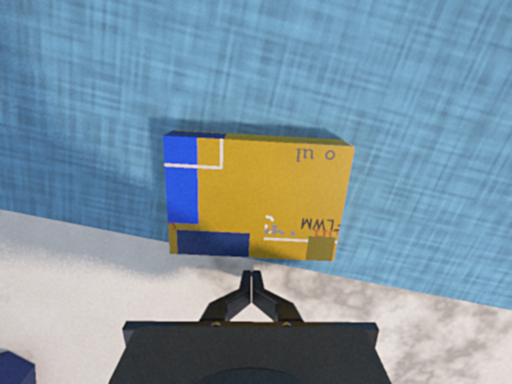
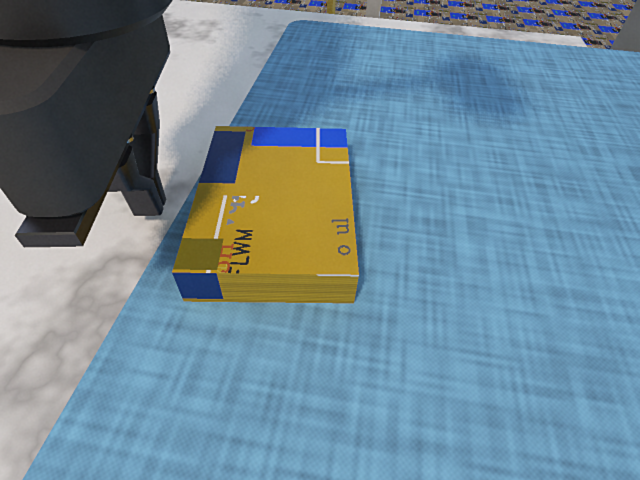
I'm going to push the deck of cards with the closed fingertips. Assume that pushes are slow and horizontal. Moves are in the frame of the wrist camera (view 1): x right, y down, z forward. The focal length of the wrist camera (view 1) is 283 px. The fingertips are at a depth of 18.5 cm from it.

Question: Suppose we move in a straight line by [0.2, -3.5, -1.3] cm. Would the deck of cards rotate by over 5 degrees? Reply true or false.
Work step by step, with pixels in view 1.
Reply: The push goes from [251, 278] to [254, 228].
In view 1, it goes mostly up.
The center of mass is at [255, 197].
The push's line passes through the center of mass.
Pushing up, through the center of mass, slides it with almost no turn.
Answer: false

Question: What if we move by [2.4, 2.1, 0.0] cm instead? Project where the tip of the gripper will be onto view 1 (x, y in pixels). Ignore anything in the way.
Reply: [288, 309]
